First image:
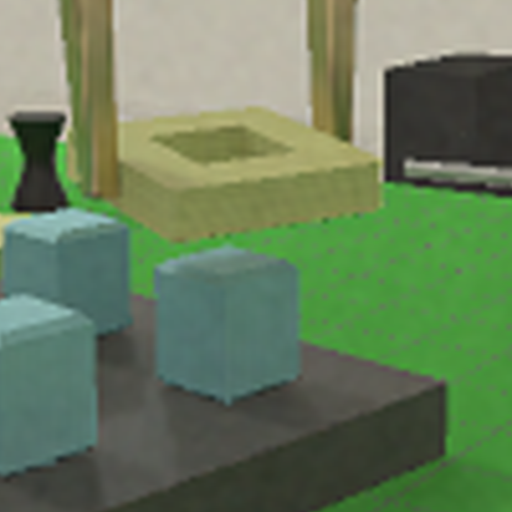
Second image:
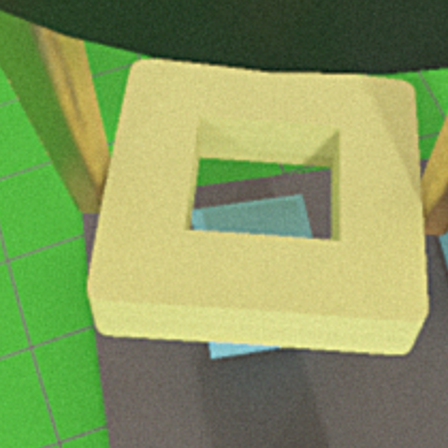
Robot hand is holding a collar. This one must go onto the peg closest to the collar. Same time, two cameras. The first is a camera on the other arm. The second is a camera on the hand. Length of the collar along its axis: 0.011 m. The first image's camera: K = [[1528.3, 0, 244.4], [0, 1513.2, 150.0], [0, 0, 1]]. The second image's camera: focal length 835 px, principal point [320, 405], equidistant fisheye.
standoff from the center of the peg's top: 15.2 mm
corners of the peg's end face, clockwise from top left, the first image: [166, 260], [227, 245], [285, 259], [224, 275]
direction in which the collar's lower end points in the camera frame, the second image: [-0.12, 0.39, 0.91]
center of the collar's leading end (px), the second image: [262, 214]
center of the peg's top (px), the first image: [226, 260]
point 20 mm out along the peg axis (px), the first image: [225, 172]
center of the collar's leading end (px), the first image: [220, 192]
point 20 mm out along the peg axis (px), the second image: [261, 191]

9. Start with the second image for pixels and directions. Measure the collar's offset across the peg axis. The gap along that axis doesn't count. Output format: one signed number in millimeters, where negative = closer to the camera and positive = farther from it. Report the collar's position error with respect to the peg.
-1.8

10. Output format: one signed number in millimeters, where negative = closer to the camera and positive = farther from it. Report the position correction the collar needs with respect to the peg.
1.8
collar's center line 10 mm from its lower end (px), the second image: [265, 179]

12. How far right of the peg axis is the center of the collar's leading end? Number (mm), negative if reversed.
+0.4
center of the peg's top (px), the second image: [257, 246]

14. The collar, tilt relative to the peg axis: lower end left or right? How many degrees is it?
1 degree left

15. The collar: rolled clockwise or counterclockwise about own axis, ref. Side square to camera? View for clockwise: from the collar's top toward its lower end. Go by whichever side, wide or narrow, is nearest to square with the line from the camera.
counterclockwise

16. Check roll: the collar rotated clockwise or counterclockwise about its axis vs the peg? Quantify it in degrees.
14 degrees clockwise

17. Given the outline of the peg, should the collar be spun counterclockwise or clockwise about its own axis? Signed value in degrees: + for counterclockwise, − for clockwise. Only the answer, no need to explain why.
+14
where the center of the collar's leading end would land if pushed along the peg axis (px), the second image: [258, 254]

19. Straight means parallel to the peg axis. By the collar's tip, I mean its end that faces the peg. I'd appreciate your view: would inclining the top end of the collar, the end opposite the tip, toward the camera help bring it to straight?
Yes

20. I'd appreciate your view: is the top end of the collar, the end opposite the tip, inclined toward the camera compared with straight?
No
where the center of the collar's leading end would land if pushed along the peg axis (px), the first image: [220, 258]
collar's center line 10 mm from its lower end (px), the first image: [221, 149]

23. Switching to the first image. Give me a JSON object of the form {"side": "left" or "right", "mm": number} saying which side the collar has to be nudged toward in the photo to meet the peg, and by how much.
{"side": "right", "mm": 1.2}
